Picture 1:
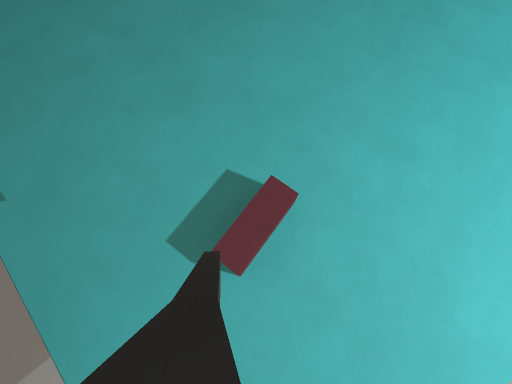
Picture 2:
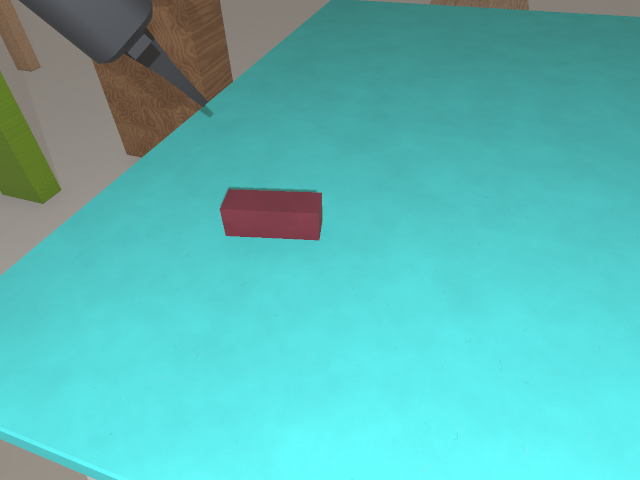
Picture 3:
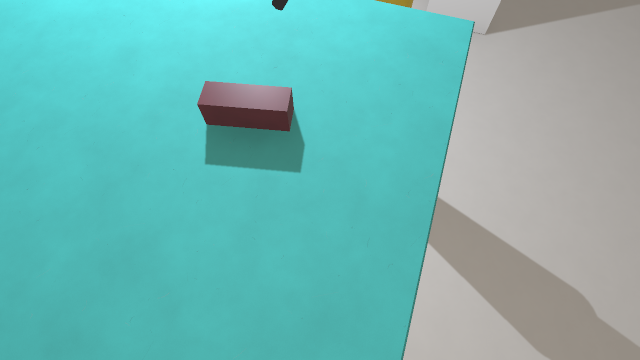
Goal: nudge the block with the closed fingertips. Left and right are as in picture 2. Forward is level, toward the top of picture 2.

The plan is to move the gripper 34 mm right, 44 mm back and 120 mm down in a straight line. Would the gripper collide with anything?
No.
